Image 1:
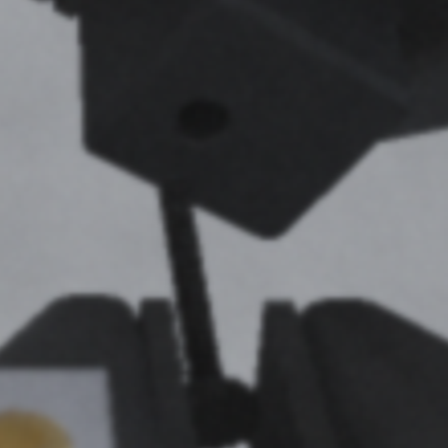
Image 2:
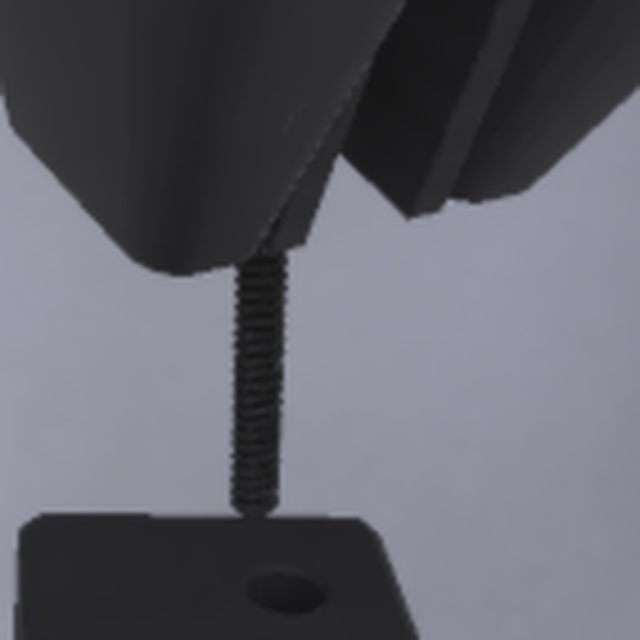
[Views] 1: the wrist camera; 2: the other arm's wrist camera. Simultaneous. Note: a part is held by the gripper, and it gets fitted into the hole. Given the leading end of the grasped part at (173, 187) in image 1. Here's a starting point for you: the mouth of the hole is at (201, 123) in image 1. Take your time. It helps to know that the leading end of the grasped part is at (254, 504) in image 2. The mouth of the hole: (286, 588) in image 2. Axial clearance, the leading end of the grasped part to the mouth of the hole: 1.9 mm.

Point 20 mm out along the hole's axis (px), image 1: (223, 291)
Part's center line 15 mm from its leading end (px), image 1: (195, 321)
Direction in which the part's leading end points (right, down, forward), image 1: [-0.12, -0.72, 0.68]
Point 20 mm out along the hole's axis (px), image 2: (337, 258)
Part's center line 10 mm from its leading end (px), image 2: (259, 349)
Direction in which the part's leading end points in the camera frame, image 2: [0.04, 0.82, 0.58]
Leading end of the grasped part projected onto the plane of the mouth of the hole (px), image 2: (250, 532)
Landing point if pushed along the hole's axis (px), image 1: (171, 172)
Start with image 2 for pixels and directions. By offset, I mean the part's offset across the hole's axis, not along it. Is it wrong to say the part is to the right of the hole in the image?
Yes
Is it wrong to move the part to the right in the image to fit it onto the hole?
No
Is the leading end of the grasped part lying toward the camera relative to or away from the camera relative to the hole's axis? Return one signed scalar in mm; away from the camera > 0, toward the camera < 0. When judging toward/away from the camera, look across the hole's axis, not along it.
5.5
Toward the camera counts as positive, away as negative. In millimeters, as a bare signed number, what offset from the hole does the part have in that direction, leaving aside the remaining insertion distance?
-5.5
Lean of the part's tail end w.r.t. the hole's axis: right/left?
Left
